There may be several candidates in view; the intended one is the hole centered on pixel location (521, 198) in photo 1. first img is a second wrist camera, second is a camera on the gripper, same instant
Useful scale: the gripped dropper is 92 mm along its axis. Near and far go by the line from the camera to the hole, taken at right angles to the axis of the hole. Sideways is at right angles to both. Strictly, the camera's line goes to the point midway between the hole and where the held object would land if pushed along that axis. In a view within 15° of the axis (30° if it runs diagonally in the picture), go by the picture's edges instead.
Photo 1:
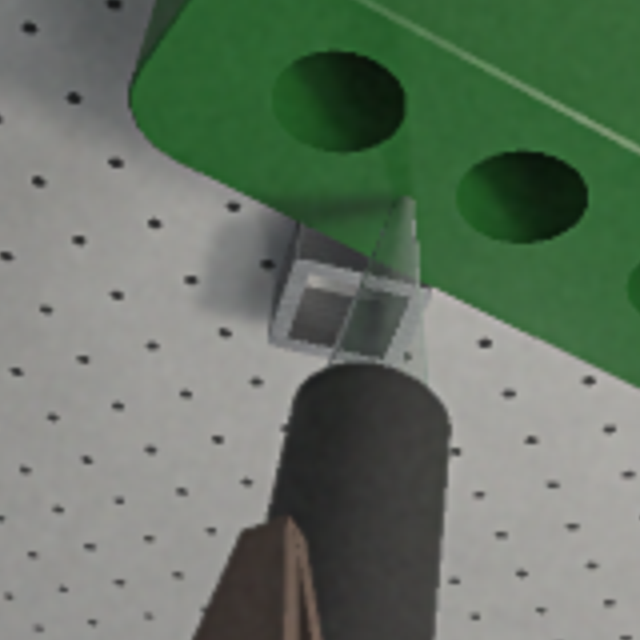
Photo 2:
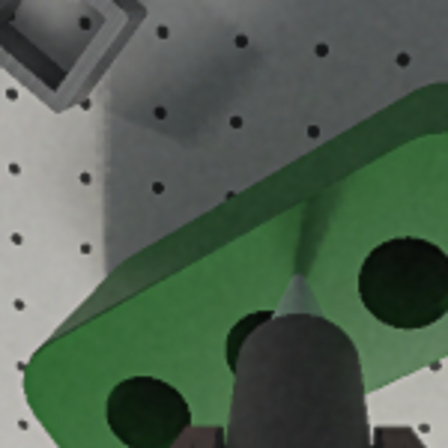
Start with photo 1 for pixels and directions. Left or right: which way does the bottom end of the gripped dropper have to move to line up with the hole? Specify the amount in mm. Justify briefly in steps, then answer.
Tip at [403, 203], hole at [521, 198]
Gap along the axis ≈ 0.3 mm
Pushed straight in, it lands at [403, 201]
Its miss has a component of 118.1 px left
Scale that way ≈ 8.43 px/mm
Offset = 118.1 / 8.43 = 14.0 mm
Answer: Right, 14.0 mm

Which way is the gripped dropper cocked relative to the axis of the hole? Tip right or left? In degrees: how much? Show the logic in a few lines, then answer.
Tip at [403, 203]
50 mm back along its center line: [347, 573]
If it were straight, that would be at [391, 620]
The difference has a component of 40.1 px left
At about 11.55 px/mm, that's 40.1 / 11.55 = 3.5 mm
Its back end leans asin(3.5 / 50) = 4° that way, so its tip points right
Answer: Right, 4°

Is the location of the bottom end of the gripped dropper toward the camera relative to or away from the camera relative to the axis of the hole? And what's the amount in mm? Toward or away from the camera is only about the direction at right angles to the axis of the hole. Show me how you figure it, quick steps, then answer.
Photo 1: tip at [403, 203], hole at [521, 198]
Photo 2: tip at [298, 280], hole at [270, 353]
Let g be the gap along the axis, d the offset away from photo 1's camera, and s the offset to the right in photo 1
s ≈ -14.0 mm
In photo 1 it looks 0.0 mm out along the axis: 0.72 g + 0.7 d + 0.04 s = 0.0
In photo 2 it looks -0.3 mm across the axis (right is positive): -1.0 d - 0.03 s = -0.3
Solving: g = 0.1 mm, d = 0.7 mm
Answer: Away, 0.7 mm

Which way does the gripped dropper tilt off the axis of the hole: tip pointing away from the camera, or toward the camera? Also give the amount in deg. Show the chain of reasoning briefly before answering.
If it were straight, the gripped dropper would be seen about 46° from end-on
It's seen about 39° from end-on
Its back end leans 46 - 39 = 7° toward the camera, so its tip points away from the camera
Answer: Away, 7°
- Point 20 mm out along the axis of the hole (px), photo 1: [532, 336]
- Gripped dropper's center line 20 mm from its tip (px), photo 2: [298, 329]
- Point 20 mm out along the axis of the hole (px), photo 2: [247, 411]
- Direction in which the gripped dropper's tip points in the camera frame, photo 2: [0.00, -0.38, 0.92]
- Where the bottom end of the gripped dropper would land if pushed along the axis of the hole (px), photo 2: [298, 280]

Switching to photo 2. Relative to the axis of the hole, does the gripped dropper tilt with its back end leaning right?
Yes

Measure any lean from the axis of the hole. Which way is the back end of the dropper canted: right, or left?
It's canted right.
